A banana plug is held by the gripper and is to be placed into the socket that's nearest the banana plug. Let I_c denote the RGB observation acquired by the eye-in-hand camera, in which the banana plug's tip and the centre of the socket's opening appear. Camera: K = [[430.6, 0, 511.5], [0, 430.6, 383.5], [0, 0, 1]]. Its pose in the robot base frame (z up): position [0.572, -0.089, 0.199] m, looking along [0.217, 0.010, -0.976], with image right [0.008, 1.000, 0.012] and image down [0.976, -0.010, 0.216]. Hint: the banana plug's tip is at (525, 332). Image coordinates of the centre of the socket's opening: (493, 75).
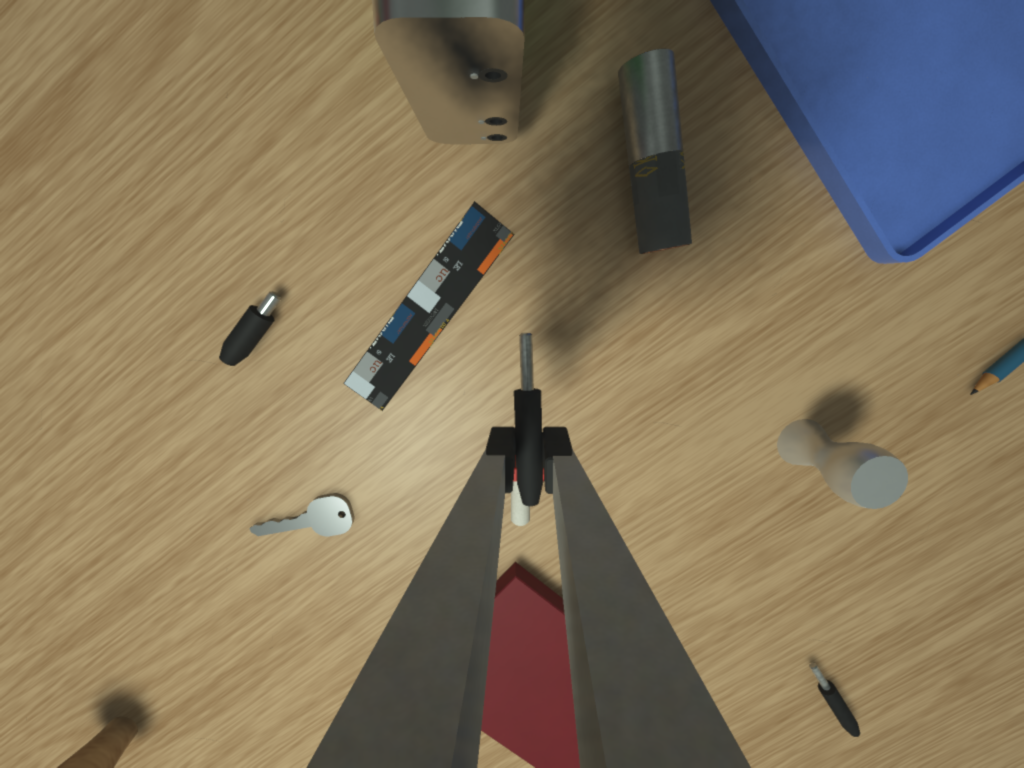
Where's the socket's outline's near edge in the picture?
(492, 71)

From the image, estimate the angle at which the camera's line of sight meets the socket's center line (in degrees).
67°

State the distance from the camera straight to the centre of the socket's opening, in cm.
13.9 cm

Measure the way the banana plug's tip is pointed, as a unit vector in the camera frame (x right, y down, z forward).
[-0.04, -0.98, -0.22]

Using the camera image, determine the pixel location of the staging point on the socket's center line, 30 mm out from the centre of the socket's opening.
(494, 197)

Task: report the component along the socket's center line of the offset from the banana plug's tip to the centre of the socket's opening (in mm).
67.7 mm

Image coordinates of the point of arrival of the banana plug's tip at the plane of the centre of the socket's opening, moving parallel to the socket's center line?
(525, 77)

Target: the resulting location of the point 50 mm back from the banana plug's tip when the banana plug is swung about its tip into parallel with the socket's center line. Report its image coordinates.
(525, 486)

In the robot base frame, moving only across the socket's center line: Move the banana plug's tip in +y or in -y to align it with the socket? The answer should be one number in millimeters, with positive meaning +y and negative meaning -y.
-8.6

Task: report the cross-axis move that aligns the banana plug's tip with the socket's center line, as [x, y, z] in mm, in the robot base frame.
[0.0, -8.6, 1.4]

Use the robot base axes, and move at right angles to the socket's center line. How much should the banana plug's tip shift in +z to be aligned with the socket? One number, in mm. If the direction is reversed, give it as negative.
1.4

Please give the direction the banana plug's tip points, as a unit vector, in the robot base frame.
[-1.00, -0.03, 0.00]

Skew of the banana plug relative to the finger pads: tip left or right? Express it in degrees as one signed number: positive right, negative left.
-2

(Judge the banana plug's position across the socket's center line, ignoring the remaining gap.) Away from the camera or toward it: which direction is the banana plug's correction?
Toward the camera.

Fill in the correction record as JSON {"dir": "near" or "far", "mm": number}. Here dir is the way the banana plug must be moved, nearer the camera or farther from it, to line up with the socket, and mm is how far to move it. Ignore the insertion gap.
{"dir": "near", "mm": 1.5}
